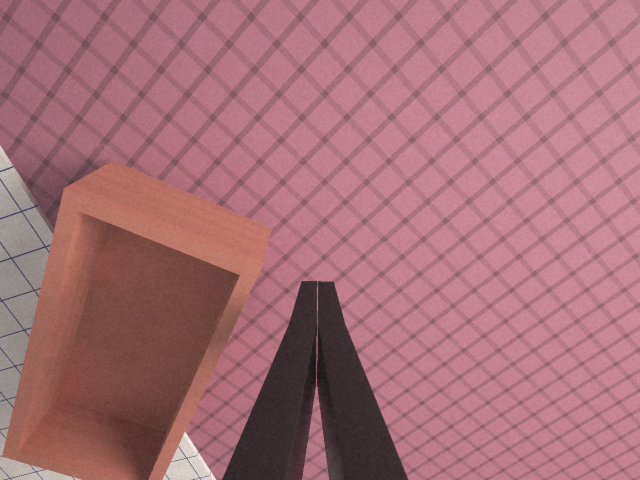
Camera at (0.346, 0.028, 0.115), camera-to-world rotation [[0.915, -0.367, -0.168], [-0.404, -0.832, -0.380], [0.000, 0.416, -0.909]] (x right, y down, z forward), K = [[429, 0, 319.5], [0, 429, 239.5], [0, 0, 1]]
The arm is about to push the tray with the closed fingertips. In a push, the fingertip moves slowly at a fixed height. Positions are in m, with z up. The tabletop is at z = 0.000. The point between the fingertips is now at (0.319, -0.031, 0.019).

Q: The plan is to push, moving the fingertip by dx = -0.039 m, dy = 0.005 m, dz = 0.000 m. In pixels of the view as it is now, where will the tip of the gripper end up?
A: (181, 344)

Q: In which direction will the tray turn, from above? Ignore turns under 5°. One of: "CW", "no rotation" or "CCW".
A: CCW

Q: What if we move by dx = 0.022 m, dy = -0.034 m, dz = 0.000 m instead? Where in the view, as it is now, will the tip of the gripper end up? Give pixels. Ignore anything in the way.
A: (435, 375)
